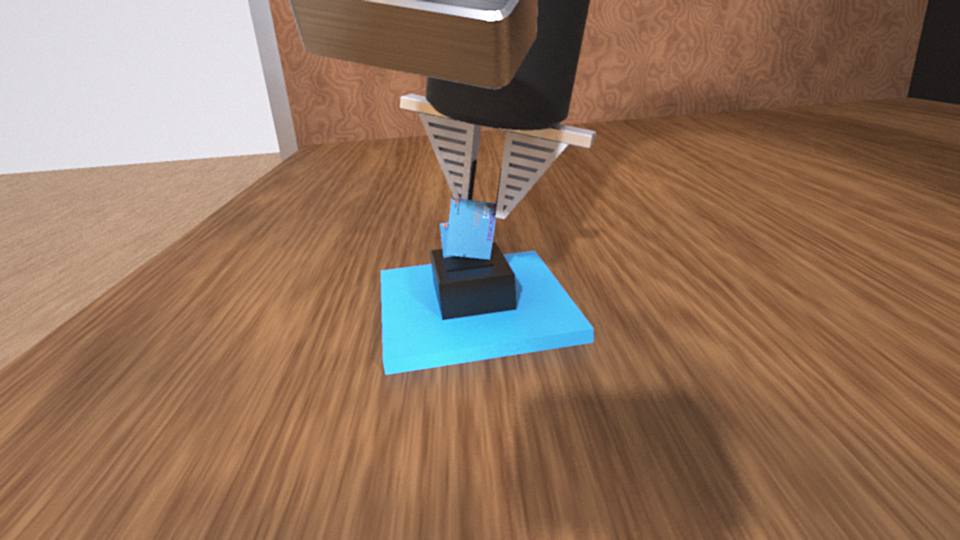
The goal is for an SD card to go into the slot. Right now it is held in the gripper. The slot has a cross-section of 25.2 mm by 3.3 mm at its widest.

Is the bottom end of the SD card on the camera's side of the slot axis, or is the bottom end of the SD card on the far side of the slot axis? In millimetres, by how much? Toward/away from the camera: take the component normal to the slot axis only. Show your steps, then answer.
Lower end at [467, 256], slot at [470, 268]
Gap along the axis ≈ 3.6 mm
Pushed straight in, it lands at [468, 262]
Its miss has a component of 5.6 px away from the camera
Scale that way ≈ 0.71 px/mm
Offset = 5.6 / 0.71 = 7.9 mm
=> Far side, 7.9 mm
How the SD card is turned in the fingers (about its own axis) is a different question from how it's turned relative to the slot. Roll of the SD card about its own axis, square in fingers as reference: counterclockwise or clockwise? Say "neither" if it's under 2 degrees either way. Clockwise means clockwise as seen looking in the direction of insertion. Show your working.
Across its lower end, its midline runs from [445, 254] to [489, 258]
Square in the fingers, that would run from [447, 250] to [488, 262]
So it's rolled about 21° counterclockwise
=> Counterclockwise
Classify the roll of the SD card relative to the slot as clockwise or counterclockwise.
Clockwise
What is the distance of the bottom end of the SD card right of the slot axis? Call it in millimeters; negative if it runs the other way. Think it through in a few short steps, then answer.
Lower end at [467, 256], slot at [470, 268]
Gap along the axis ≈ 3.6 mm
Pushed straight in, it lands at [468, 262]
Its miss has a component of 1.8 px left
Scale that way ≈ 1.86 px/mm
Offset = 1.8 / 1.86 = 1.0 mm
=> -1.0
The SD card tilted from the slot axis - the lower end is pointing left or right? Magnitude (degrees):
Left, 11 degrees
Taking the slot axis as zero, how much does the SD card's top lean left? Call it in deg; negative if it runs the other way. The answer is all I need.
-11
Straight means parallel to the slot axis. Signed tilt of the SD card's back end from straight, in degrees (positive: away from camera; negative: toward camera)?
-5°
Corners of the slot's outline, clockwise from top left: [446, 269], [493, 263], [494, 266], [447, 272]
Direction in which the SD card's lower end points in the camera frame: [-0.12, 0.88, 0.46]
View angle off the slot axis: 67 degrees
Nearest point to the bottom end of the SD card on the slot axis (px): [469, 261]
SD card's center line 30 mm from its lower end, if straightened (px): [463, 202]
